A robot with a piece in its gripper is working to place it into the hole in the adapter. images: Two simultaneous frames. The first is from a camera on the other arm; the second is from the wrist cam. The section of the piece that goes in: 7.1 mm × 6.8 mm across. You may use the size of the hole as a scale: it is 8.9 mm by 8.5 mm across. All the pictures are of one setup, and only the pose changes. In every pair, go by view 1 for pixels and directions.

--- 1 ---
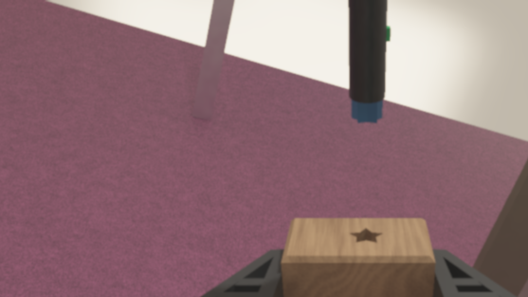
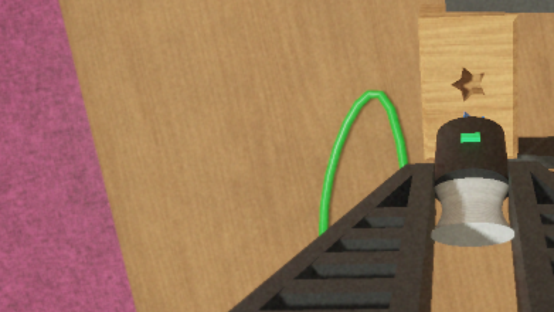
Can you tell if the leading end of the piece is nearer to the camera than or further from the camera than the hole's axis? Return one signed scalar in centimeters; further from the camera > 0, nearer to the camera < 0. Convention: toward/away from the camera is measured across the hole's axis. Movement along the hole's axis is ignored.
0.0

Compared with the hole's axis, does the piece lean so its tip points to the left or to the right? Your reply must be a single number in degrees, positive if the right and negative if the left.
0.0

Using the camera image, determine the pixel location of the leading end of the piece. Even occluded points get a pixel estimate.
[366, 119]

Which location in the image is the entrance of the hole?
[366, 235]

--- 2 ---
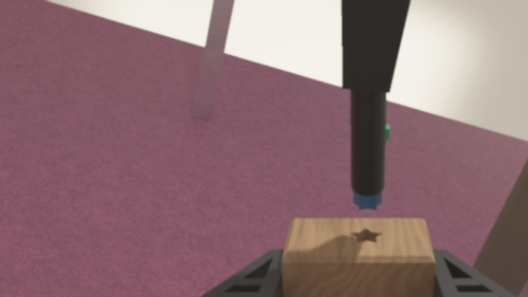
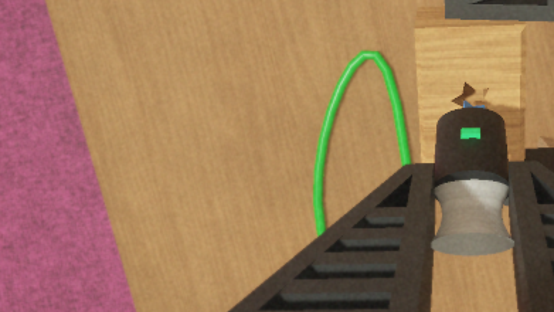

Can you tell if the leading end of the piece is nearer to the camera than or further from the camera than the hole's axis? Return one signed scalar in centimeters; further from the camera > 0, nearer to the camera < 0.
0.0

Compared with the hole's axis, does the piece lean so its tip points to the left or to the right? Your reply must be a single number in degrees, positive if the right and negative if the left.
0.0

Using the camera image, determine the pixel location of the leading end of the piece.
[367, 205]

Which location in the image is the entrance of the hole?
[366, 235]

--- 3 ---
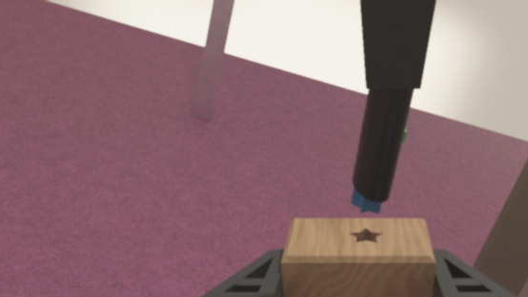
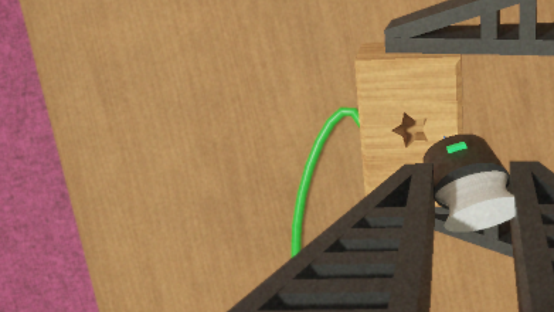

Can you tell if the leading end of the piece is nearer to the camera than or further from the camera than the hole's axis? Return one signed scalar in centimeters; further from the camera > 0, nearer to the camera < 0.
-1.0

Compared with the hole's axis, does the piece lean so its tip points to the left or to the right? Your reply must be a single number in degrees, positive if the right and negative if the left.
-9.7

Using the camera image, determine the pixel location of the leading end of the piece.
[366, 206]

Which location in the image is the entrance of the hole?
[366, 235]

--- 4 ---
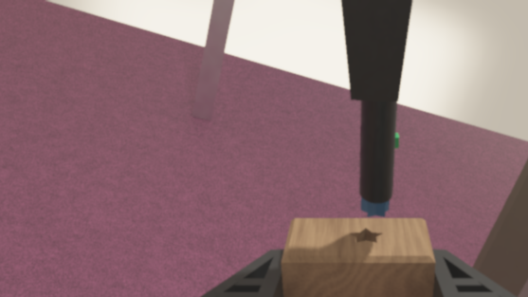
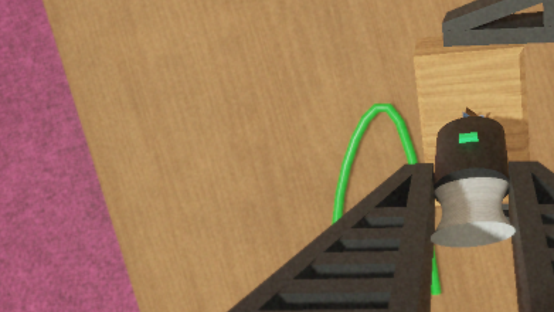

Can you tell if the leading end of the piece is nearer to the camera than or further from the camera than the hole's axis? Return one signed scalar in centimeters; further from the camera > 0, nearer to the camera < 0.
0.1

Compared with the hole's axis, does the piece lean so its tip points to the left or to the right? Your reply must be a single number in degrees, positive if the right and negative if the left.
-0.9

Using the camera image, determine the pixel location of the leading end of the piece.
[375, 212]

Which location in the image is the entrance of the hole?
[366, 235]

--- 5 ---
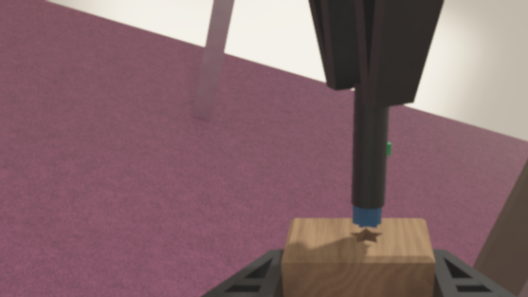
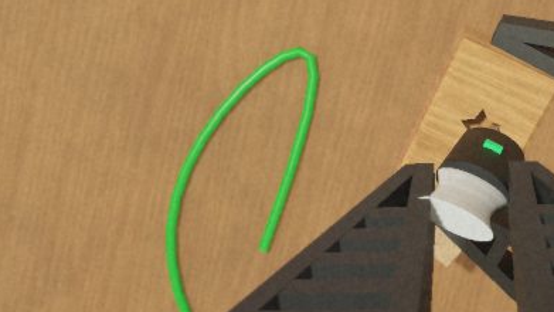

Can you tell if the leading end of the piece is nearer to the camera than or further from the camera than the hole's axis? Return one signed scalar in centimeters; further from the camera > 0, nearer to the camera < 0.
-0.4

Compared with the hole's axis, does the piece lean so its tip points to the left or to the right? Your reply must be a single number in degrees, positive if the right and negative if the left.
-1.6

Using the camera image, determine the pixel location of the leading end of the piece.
[367, 225]

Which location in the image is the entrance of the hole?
[366, 235]

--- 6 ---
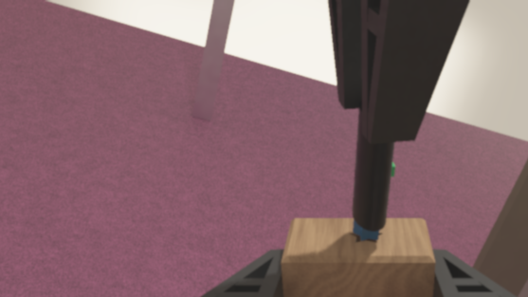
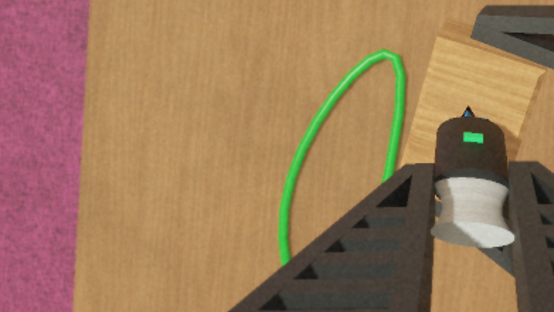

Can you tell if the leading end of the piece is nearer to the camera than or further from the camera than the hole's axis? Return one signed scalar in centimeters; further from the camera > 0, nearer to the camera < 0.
0.0

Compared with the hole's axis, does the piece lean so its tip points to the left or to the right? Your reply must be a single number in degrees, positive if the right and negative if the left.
-3.9

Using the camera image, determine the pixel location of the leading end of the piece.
[367, 234]

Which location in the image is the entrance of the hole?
[366, 235]
